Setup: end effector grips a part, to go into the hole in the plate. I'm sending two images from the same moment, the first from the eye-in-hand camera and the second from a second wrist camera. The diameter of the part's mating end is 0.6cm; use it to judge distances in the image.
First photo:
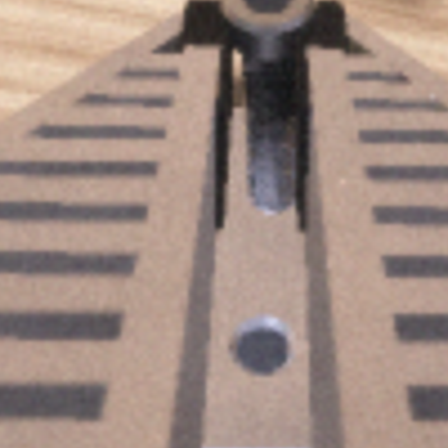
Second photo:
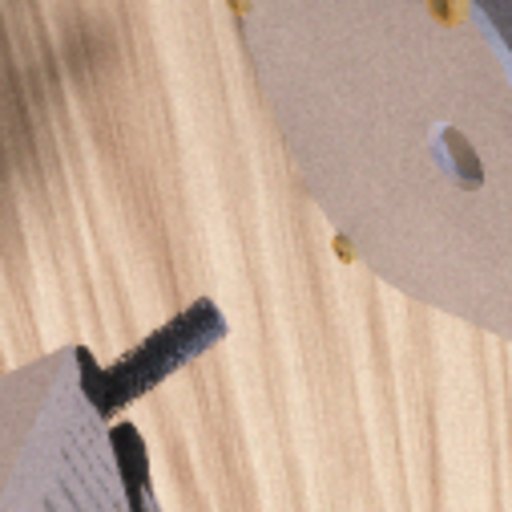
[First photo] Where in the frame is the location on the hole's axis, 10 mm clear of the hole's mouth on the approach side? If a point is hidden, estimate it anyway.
(264, 306)
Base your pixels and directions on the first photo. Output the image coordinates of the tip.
(273, 194)
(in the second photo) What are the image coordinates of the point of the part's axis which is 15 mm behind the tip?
(114, 388)
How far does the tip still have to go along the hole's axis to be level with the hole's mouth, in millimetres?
34.5 mm
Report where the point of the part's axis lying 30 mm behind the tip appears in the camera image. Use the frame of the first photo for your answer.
(268, 9)
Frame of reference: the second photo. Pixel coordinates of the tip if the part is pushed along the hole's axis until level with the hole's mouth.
(453, 152)
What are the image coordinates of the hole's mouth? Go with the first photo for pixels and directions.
(263, 345)
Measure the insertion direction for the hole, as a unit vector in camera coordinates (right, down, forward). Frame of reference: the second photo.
[0.83, -0.56, 0.03]
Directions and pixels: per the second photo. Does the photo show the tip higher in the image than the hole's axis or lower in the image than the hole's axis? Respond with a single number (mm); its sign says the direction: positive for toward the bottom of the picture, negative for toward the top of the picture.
-0.6
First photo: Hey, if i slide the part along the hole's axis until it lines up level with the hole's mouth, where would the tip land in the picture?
(268, 346)
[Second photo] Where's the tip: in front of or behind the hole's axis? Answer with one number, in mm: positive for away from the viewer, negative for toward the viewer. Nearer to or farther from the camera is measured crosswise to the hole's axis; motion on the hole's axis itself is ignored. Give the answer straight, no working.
-0.5
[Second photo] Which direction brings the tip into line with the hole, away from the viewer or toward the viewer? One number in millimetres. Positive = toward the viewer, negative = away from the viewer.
-0.5
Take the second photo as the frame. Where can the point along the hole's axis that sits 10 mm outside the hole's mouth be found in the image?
(386, 203)
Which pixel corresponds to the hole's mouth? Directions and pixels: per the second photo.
(455, 157)
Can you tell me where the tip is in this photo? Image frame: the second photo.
(216, 314)
